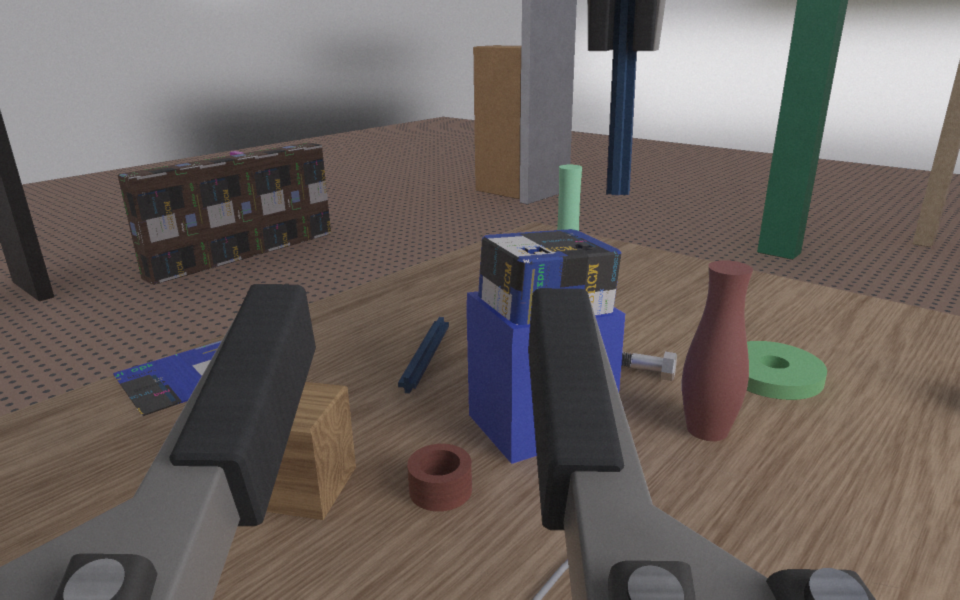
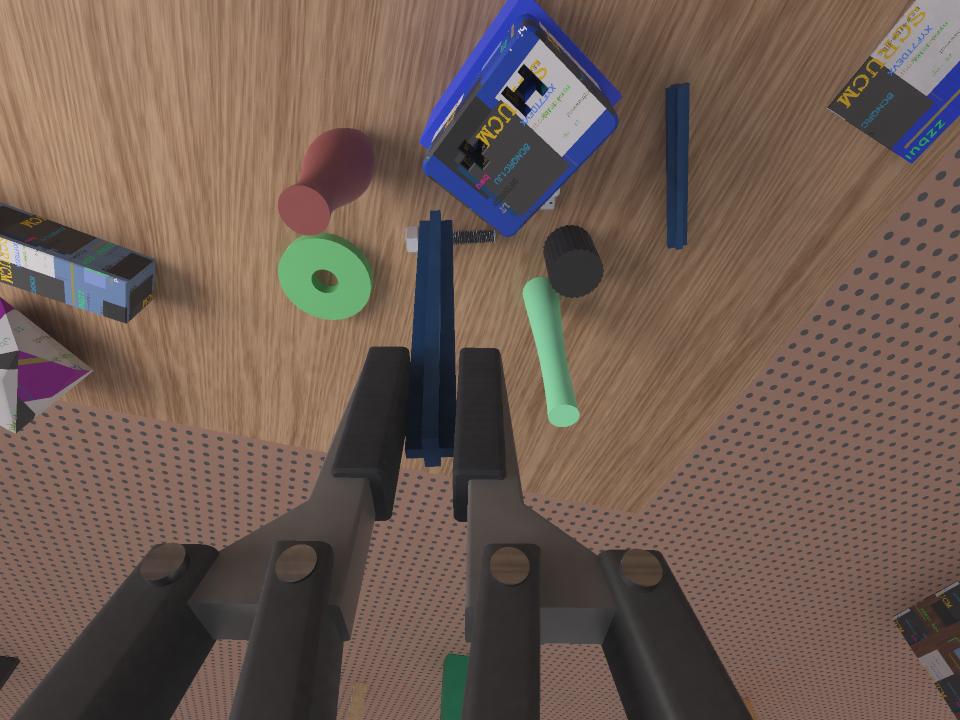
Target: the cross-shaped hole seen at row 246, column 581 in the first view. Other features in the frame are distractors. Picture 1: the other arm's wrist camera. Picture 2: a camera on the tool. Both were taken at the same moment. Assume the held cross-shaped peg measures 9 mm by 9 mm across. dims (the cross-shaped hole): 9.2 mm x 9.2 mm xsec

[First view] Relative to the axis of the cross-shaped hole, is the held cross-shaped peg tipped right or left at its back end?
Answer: Left

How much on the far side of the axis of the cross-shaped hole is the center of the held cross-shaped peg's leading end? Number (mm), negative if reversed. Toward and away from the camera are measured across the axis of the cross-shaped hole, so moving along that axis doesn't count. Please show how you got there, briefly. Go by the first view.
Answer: The first view: leading end at (617, 194), cross-shaped hole at (581, 246)
The second view: leading end at (436, 224), cross-shaped hole at (473, 155)
Let g be the gap along the axis, d the offset away from the first view's camera, and s the offset to the right in the first view
s ≈ 11.7 mm
In the first view it looks 22.6 mm out along the axis: 0.96 g + 0.27 d - 0.01 s = 22.6
In the second view it looks 19.7 mm out along the axis: 0.32 g + 0.85 d + 0.41 s = 19.7
Solving: g = 21.0 mm, d = 9.6 mm
Answer: +9.6

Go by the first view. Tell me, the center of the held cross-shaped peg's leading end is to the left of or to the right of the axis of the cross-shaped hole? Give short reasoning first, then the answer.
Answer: Leading end at (617, 194), cross-shaped hole at (581, 246)
Gap along the axis ≈ 20.8 mm
Pushed straight in, it lands at (610, 243)
Its miss has a component of 28.7 px right
Scale that way ≈ 2.45 px/mm
Offset = 28.7 / 2.45 = 11.7 mm
Answer: Right

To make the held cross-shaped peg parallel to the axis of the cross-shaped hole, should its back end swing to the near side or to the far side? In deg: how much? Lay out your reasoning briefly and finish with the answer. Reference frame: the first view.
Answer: If it were straight, the held cross-shaped peg would be seen about 79° from end-on
It's seen about 86° from end-on
Its back end leans 86 - 79 = 7° to the far side, so its leading end points to the near side
Answer: Near side, 7°
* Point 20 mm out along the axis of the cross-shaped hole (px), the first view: (587, 198)
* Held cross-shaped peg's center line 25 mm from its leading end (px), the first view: (620, 131)
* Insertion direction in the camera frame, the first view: [-0.06, 0.93, 0.36]
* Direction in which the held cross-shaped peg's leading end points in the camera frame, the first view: [0.00, 0.97, 0.23]
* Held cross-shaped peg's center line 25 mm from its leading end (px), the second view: (435, 280)
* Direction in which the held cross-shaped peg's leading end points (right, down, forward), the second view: [-0.05, -0.73, 0.68]
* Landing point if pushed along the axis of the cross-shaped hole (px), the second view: (444, 194)

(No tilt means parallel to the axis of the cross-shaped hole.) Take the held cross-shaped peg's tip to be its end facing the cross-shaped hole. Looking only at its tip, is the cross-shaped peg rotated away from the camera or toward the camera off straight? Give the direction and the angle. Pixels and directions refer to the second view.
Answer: Toward the camera, 4°

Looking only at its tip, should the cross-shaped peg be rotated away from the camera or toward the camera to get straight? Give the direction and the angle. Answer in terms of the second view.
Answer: Away from the camera, 4°

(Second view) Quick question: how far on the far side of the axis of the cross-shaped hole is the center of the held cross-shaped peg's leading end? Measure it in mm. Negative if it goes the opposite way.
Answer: +14.0

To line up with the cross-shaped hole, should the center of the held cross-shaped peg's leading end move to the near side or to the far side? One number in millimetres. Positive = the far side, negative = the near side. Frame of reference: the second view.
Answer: -14.0
